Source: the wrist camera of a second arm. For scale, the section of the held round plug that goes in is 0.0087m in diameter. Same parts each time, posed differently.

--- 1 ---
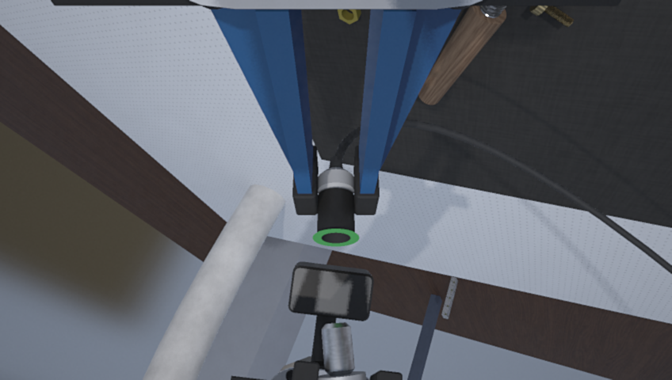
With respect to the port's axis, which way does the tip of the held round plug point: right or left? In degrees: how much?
left, 5°

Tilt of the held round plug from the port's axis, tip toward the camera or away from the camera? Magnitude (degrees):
toward, 10°

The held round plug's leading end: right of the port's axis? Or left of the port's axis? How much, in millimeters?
left, 0.1 mm
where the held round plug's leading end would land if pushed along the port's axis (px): (335, 240)
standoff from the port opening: 26.1 mm

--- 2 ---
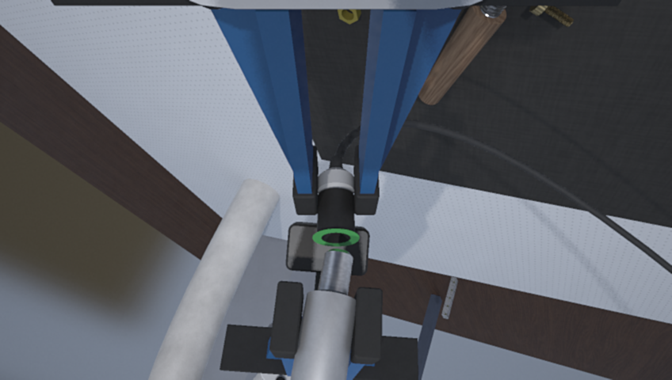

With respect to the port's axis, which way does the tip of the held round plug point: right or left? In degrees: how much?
right, 9°

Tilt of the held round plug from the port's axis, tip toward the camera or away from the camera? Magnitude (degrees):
toward, 1°

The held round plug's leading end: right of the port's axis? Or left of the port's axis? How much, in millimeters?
right, 1.1 mm
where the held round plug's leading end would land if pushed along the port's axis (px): (339, 231)
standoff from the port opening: 6.7 mm

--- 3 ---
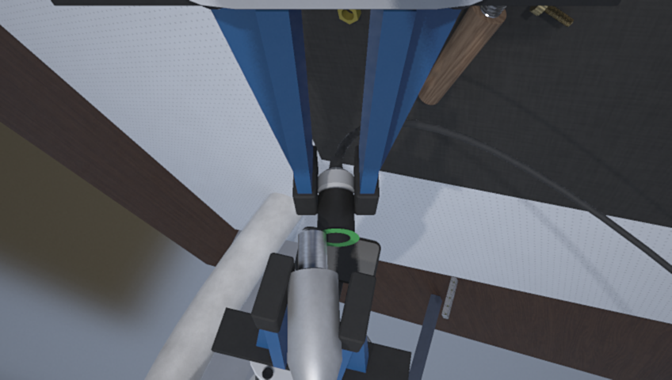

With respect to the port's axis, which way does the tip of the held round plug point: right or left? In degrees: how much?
left, 3°

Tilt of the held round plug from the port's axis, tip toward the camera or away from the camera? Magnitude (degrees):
0°

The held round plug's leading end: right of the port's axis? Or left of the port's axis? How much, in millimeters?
left, 7.5 mm
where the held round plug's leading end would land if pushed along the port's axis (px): (312, 230)
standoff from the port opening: 0.5 mm

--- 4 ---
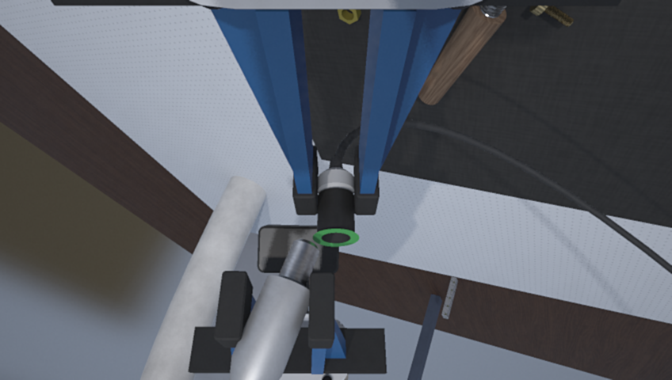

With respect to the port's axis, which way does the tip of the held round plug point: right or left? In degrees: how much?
right, 20°

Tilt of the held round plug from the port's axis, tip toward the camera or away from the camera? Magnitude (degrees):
toward, 2°

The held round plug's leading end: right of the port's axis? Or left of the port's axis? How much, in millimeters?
left, 8.8 mm
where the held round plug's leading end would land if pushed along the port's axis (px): (308, 232)
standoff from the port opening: 3.6 mm

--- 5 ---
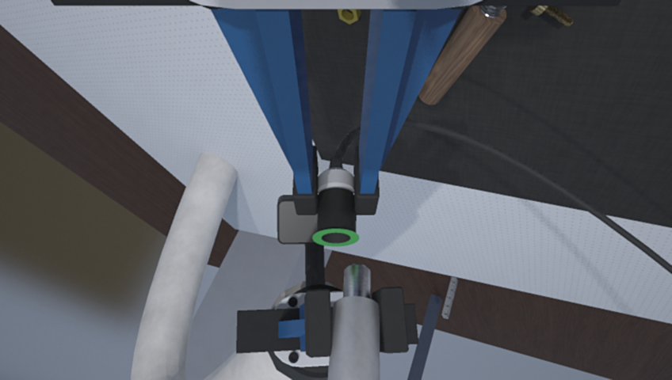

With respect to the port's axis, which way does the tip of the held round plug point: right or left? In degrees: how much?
right, 3°

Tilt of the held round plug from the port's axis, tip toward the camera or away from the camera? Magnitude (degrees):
away, 13°

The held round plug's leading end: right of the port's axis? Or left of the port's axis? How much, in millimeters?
right, 6.9 mm
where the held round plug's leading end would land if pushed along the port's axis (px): (357, 249)
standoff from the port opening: 6.5 mm

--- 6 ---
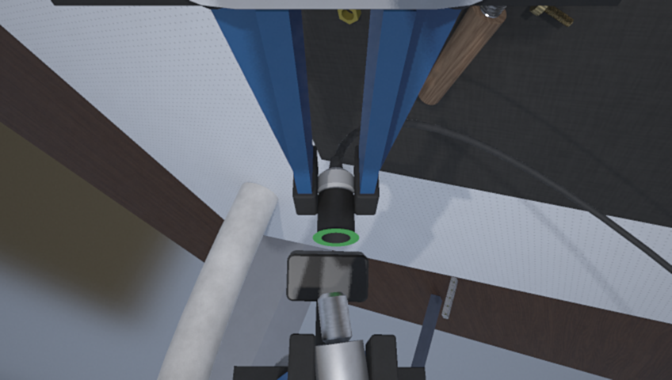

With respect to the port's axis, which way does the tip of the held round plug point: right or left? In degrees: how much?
left, 8°

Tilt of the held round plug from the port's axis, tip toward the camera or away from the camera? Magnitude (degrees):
toward, 10°

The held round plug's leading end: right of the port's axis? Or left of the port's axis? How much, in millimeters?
left, 1.3 mm
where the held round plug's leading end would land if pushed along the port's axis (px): (331, 236)
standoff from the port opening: 18.2 mm

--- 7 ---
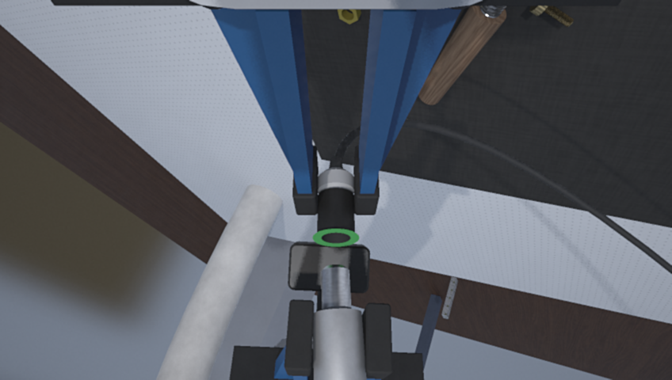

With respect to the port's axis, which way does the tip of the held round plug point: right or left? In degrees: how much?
left, 3°

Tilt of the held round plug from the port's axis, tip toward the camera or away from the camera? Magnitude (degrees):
toward, 2°

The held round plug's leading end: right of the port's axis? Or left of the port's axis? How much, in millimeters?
left, 0.4 mm
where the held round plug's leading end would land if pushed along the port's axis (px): (334, 238)
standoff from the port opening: 9.6 mm

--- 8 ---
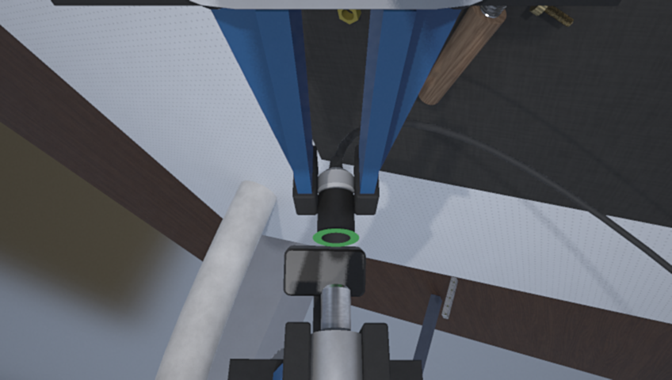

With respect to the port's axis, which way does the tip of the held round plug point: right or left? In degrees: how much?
0°

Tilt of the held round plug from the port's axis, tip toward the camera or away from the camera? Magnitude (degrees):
0°

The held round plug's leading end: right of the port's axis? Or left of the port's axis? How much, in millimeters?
0.0 mm
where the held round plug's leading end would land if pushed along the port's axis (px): (336, 238)
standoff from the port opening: 15.8 mm
